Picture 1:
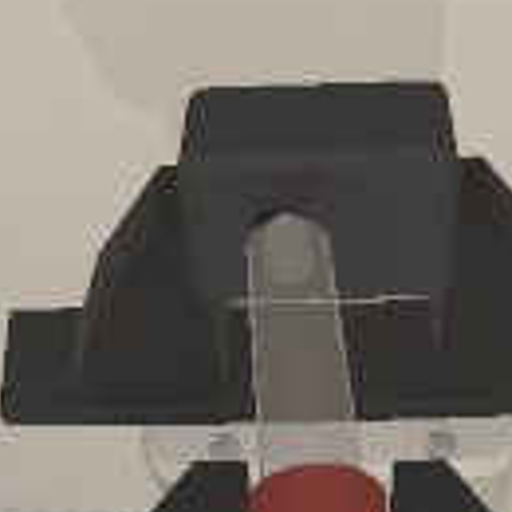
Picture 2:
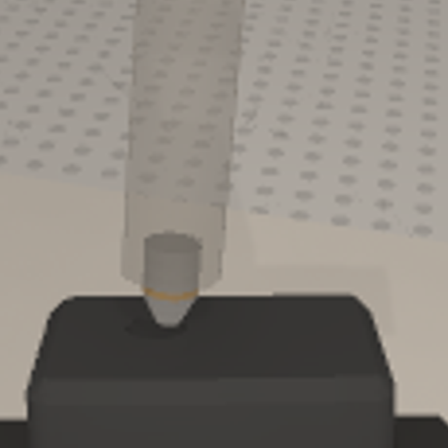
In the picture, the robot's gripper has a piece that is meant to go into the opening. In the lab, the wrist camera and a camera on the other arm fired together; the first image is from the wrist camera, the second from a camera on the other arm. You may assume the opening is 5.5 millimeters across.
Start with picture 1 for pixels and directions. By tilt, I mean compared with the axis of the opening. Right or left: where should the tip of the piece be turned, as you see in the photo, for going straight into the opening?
right
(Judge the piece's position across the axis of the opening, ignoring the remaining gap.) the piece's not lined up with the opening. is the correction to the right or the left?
to the left
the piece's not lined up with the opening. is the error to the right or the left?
to the right
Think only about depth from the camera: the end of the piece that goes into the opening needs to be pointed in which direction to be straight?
Away from the camera
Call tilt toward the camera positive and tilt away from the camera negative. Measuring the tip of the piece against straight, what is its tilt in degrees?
+2°
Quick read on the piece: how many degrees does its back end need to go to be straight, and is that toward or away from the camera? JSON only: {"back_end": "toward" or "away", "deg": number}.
{"back_end": "toward", "deg": 2}
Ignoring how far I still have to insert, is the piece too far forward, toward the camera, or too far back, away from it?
It's too far forward.
